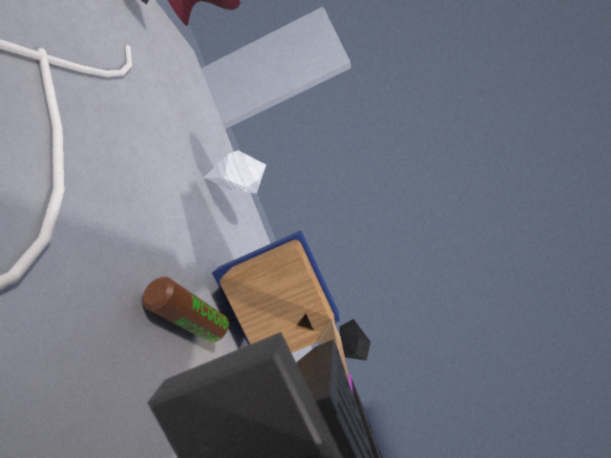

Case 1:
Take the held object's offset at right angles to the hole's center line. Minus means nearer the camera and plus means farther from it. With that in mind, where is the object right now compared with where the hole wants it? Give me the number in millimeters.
+1.8 mm

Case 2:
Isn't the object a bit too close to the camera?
No

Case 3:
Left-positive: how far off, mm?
-11.1 mm

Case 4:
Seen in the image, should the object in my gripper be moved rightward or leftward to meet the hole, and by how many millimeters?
Leftward, 11.1 mm
